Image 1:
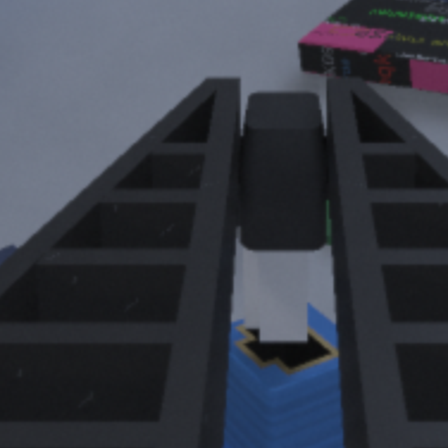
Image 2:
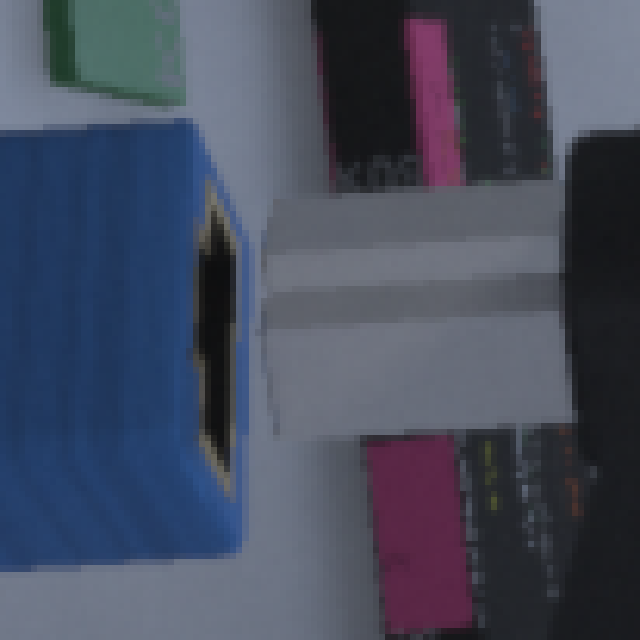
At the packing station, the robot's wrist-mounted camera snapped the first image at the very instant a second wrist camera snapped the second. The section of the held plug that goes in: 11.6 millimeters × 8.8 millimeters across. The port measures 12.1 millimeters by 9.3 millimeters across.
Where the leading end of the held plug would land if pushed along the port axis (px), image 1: (283, 338)
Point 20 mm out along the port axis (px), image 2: (613, 312)
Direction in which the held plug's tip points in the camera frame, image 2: [-1.00, 0.07, 0.03]
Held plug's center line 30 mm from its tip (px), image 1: (283, 124)
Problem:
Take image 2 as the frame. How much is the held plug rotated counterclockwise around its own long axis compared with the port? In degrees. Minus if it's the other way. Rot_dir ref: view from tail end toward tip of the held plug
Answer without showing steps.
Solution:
-33
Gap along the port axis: 3 mm
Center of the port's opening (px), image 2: (219, 339)
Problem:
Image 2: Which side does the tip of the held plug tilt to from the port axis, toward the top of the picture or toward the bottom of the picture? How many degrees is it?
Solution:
0°
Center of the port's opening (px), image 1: (287, 340)
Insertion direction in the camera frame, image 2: [-1.00, 0.08, 0.03]
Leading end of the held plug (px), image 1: (283, 319)
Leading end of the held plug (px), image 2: (279, 318)
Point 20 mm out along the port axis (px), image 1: (288, 214)
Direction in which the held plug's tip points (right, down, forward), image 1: [0.00, 0.94, 0.34]
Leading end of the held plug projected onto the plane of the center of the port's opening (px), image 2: (219, 322)
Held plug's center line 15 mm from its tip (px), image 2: (574, 297)
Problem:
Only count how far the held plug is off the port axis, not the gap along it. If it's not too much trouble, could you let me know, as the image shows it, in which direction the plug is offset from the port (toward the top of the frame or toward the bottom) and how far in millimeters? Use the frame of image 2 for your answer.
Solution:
Toward the top of the frame, 1 mm
